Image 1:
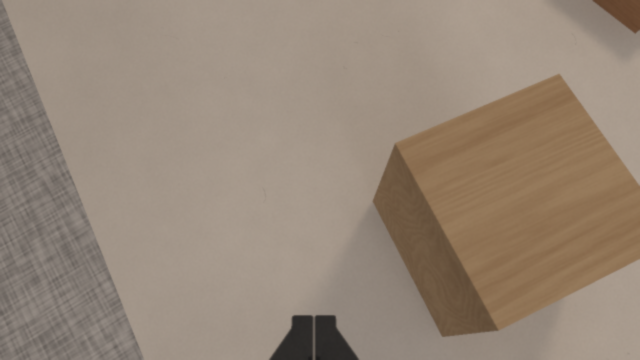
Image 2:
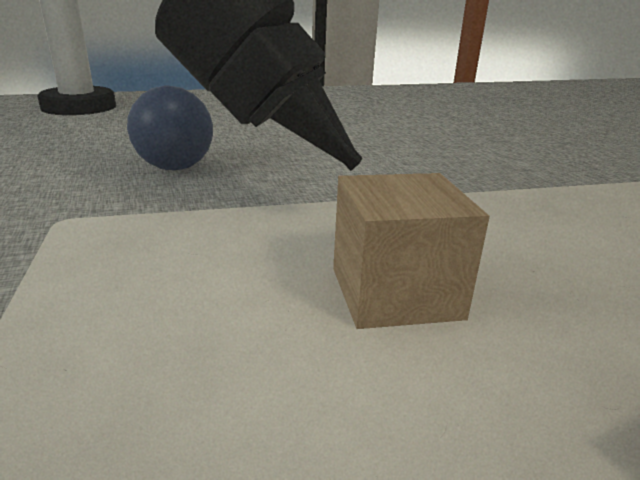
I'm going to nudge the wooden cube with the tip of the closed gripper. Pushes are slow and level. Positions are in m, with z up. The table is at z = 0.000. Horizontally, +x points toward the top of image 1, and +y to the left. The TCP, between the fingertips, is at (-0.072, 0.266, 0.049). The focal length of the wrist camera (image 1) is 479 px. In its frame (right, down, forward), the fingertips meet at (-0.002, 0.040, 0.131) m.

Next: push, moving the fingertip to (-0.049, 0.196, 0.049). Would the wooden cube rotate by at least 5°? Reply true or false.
true

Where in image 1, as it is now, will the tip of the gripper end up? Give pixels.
(556, 242)

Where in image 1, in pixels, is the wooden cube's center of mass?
(495, 216)
